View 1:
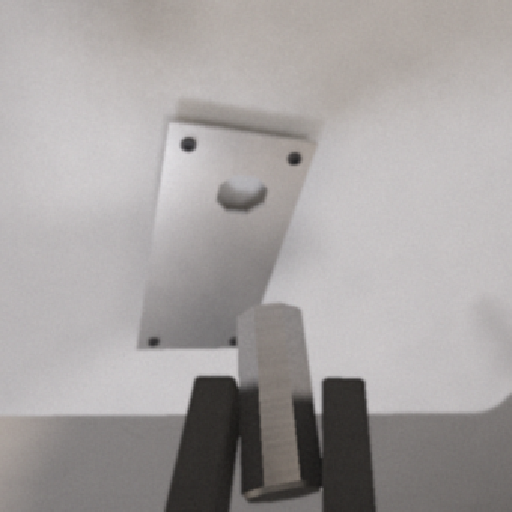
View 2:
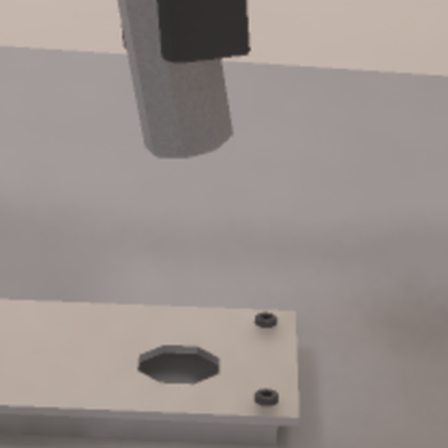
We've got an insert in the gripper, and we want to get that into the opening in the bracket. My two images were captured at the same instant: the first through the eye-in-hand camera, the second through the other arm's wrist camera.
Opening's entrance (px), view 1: (242,195)
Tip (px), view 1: (269,316)
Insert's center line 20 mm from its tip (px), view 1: (278,424)
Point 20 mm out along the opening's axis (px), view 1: (248,245)
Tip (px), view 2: (189,144)
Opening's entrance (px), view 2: (178,364)
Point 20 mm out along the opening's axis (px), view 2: (181,259)
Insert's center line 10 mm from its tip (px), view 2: (179,84)
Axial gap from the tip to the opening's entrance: 41.4 mm
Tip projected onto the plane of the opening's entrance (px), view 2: (182,371)
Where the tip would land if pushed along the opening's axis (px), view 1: (251,194)
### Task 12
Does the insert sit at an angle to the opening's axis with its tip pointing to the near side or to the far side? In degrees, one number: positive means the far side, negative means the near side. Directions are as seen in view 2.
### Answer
-1
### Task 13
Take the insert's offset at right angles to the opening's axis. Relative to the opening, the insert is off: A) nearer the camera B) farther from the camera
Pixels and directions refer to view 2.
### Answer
A
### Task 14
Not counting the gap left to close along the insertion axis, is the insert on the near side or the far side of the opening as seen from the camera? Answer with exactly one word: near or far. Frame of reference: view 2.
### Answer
near
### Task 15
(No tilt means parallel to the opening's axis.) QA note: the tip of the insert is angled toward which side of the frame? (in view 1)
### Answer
Right
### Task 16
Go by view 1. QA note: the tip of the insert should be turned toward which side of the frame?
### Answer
Left
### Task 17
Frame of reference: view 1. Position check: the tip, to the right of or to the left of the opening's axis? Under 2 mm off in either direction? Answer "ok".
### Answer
Right
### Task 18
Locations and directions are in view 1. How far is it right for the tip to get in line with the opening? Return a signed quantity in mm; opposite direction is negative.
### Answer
-2.6
